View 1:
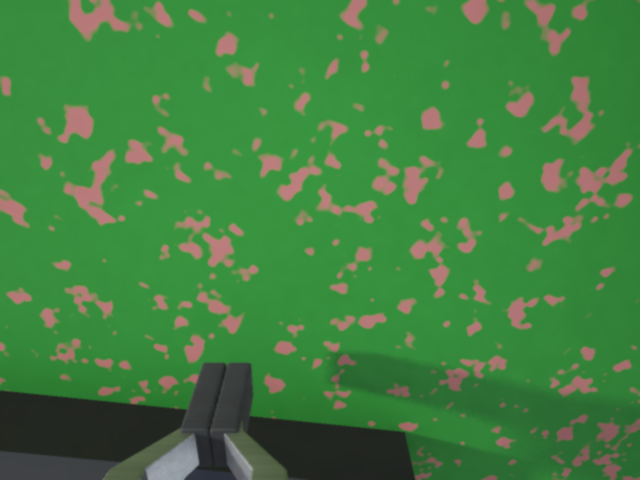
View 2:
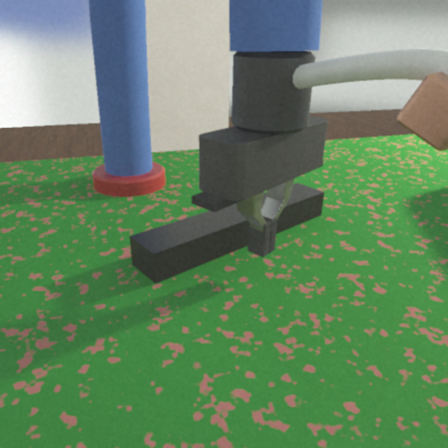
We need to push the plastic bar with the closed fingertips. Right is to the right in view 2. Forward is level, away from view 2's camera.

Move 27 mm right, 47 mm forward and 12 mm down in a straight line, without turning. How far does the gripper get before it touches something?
All the way
